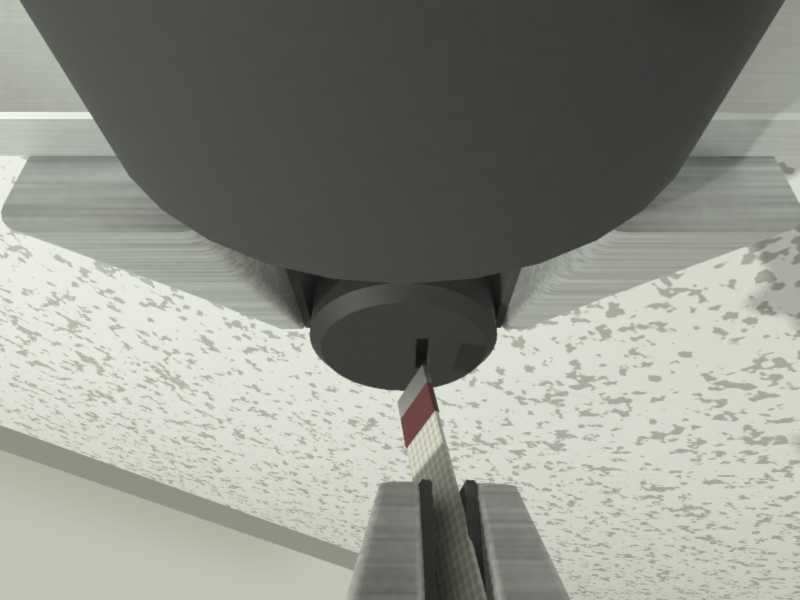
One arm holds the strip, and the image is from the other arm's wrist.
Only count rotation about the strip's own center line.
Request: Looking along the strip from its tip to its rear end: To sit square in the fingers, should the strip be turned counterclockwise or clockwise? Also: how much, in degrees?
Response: clockwise, 23°
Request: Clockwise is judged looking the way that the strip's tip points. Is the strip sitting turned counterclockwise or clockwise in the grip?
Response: clockwise
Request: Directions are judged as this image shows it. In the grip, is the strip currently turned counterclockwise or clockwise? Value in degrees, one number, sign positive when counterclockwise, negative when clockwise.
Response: -23
